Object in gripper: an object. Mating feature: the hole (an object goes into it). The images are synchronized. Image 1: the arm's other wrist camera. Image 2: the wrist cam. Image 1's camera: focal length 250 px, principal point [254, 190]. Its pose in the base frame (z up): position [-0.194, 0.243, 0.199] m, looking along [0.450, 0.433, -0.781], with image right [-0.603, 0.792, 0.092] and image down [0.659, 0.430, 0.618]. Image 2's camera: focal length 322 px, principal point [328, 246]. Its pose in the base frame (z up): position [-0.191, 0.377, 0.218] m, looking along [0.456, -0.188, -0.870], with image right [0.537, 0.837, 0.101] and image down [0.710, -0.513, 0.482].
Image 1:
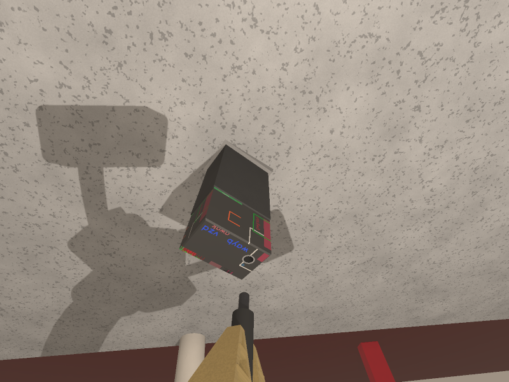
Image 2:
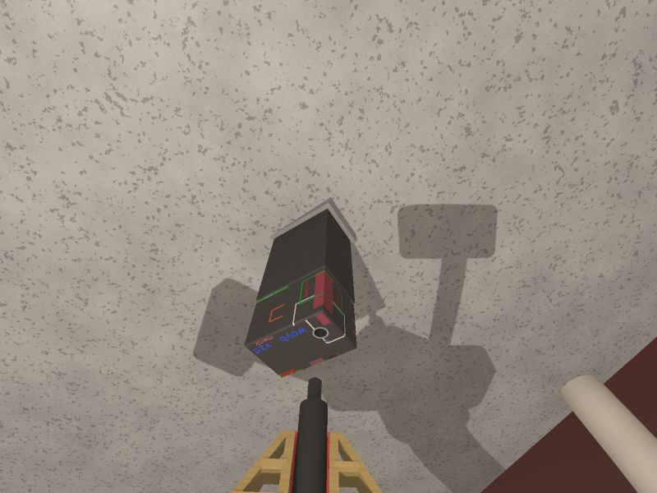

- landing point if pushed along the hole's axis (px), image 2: [317, 334]
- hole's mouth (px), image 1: [248, 259]
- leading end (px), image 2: [315, 380]
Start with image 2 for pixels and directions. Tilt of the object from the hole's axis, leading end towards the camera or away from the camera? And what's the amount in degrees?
0 degrees
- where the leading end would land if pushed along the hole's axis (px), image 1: [246, 258]
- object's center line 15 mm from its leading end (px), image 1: [242, 322]
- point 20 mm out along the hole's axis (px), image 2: [318, 369]
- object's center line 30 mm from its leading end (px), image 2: [311, 461]
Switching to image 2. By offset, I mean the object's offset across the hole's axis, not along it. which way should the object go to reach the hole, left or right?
right
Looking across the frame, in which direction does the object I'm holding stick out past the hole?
To the left.
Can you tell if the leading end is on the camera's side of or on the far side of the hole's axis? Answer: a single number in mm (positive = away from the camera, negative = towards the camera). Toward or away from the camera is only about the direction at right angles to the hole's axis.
0.9
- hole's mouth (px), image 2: [320, 332]
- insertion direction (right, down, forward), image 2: [0.02, -0.55, 0.84]
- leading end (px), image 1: [244, 294]
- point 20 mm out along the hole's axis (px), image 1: [247, 288]
